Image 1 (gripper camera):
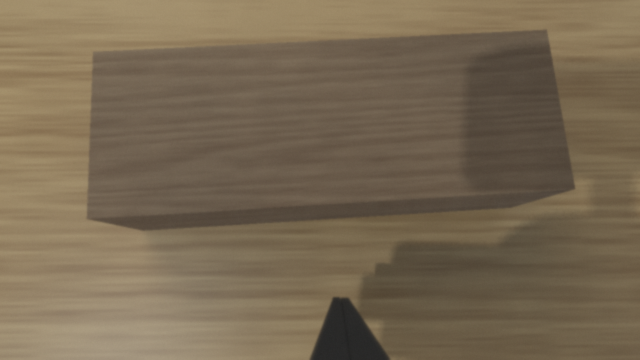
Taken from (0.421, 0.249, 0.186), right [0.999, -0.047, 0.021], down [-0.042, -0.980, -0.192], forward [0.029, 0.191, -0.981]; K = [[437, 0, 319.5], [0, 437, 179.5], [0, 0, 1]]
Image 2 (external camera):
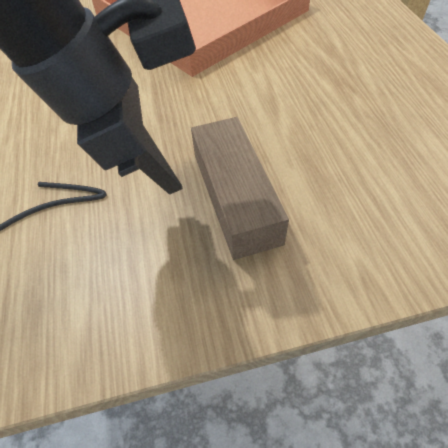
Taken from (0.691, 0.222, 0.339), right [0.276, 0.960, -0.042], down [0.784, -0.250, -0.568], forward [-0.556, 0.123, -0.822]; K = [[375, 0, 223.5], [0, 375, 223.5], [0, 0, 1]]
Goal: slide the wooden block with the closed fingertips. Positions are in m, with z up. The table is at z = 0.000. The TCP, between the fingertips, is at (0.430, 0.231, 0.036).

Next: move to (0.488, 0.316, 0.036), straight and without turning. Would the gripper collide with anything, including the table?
Yes.
